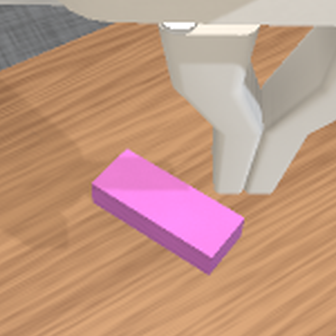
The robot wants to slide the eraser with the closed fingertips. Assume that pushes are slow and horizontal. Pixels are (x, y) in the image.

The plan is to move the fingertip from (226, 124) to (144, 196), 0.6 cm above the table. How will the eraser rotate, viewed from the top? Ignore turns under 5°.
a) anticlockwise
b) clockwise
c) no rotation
a
